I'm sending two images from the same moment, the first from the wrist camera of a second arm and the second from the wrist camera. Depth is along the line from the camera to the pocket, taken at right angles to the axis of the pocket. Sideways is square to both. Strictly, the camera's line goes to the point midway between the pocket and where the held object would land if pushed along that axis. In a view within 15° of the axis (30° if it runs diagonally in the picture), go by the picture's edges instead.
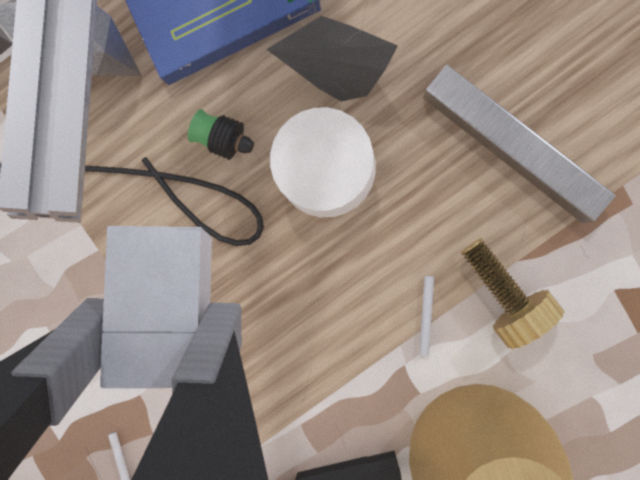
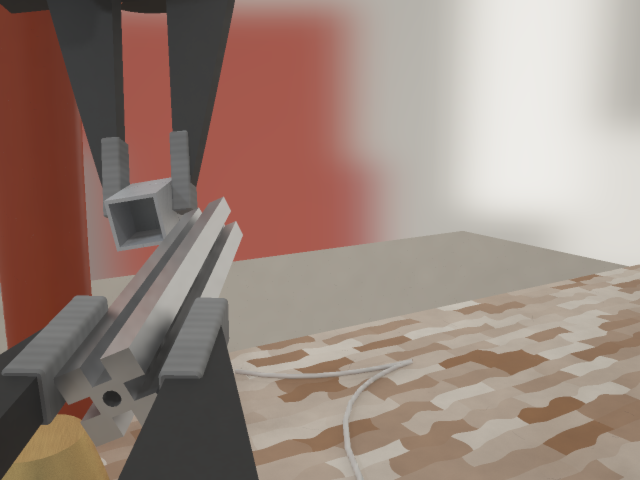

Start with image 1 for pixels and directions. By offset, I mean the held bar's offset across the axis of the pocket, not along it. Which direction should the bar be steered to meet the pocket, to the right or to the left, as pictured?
It should be steered to the right.

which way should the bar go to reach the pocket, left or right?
right

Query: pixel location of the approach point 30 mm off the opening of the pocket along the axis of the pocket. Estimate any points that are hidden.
(168, 99)

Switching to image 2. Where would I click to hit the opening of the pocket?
(136, 222)

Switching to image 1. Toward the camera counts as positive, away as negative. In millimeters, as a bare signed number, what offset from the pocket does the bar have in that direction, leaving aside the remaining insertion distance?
-12

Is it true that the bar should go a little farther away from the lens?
No

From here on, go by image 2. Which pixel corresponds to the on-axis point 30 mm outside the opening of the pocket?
(107, 247)

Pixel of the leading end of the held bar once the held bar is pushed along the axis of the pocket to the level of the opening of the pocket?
(215, 221)

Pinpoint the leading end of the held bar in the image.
(213, 224)

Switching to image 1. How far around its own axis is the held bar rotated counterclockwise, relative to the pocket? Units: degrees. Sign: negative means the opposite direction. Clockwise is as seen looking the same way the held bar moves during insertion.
15

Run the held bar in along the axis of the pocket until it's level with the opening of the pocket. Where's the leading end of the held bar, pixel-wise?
(41, 232)

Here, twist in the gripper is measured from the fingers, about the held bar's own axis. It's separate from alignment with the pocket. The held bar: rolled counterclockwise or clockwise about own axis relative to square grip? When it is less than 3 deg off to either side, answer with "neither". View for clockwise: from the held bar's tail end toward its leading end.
counterclockwise

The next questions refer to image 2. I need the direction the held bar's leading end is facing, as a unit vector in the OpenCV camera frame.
[-0.01, -0.31, 0.95]

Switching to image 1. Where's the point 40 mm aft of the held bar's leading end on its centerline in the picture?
(56, 46)

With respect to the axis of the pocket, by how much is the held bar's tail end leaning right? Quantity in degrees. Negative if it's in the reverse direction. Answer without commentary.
1

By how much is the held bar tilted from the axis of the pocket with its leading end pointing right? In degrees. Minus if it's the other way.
-1

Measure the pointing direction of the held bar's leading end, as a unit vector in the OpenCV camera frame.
[-0.01, 0.99, -0.14]

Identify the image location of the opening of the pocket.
(163, 232)

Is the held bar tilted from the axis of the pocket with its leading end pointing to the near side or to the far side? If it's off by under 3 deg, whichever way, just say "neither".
neither

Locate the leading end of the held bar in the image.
(42, 215)
